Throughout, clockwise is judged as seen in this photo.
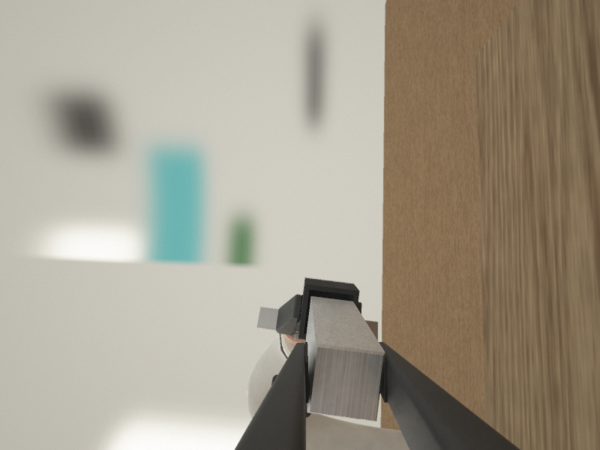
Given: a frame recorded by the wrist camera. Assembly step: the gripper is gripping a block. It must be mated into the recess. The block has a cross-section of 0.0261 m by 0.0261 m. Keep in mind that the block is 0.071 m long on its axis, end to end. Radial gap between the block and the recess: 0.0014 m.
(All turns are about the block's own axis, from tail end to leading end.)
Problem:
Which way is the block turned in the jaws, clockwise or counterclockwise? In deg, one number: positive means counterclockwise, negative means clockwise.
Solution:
-8

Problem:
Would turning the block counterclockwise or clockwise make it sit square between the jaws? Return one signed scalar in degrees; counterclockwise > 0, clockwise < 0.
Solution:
8
